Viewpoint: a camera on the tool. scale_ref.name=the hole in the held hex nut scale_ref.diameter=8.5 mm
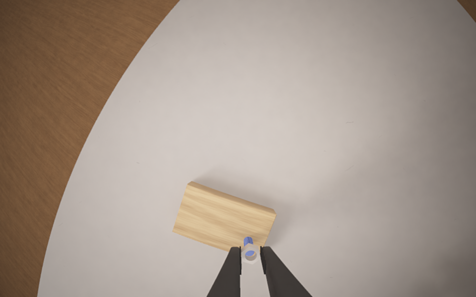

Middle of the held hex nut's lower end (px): [250, 251]
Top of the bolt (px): [249, 252]
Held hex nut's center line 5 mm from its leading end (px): [250, 254]
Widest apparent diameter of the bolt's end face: 10 px
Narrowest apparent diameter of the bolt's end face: 9 px
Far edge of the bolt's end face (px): [249, 256]
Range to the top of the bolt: 18.0 cm
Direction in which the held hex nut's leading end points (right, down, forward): [0.00, 0.01, 1.00]
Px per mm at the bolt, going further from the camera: 1.1
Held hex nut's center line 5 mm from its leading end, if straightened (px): [250, 254]
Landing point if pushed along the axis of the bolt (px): [249, 247]

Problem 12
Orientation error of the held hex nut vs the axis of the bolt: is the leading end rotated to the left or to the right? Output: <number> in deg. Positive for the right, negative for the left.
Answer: 0

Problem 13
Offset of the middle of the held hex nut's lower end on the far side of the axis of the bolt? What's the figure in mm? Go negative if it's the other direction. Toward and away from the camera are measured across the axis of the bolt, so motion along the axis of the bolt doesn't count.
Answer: -3

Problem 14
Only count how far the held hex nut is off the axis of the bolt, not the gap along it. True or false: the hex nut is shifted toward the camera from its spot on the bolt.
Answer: True

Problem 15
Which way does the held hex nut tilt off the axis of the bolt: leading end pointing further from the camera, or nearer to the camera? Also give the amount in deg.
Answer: Can't tell exactly from this view: probably between 21° nearer and 10° further. A closer look or another angle would help.
